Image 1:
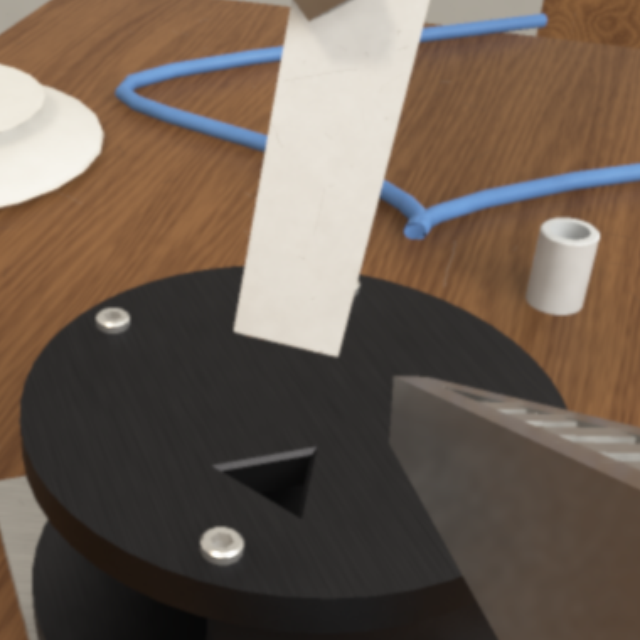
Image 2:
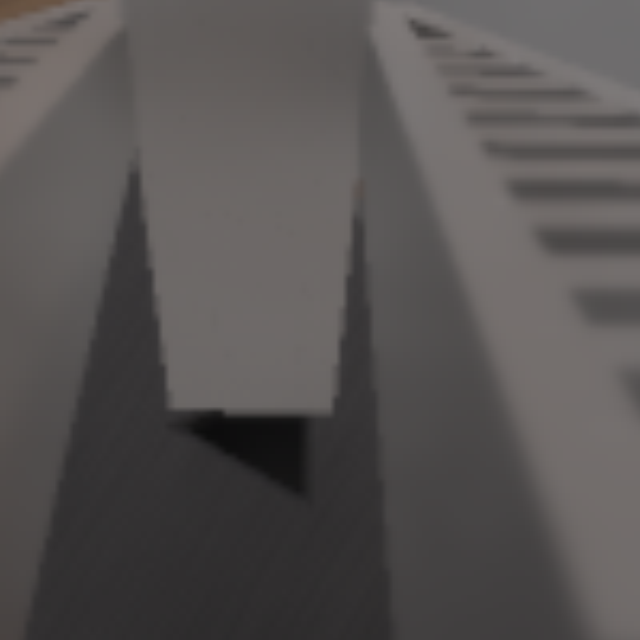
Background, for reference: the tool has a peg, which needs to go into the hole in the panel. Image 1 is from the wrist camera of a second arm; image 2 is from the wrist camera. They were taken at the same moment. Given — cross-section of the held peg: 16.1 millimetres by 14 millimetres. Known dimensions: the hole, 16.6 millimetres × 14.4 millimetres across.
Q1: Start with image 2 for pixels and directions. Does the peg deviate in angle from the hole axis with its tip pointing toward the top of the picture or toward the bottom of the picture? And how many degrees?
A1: 8 degrees down
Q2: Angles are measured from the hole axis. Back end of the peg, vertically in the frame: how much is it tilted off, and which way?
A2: 8°, up
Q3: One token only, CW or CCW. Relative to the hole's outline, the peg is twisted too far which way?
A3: CCW
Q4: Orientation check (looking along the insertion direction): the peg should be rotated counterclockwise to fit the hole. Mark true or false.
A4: False
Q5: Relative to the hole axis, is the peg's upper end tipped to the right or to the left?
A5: Right
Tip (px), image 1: x=289, y=330
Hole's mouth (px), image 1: x=276, y=476
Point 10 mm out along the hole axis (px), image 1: x=280, y=429
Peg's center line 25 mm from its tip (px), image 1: x=319, y=195
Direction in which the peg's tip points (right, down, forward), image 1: [-0.07, 0.74, 0.67]
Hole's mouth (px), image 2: x=262, y=426
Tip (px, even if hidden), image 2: x=252, y=372
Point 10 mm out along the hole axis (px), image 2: x=259, y=410
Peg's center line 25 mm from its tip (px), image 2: x=251, y=273
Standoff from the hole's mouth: 29 mm
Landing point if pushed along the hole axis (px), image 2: x=262, y=425
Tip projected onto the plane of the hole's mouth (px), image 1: x=277, y=476
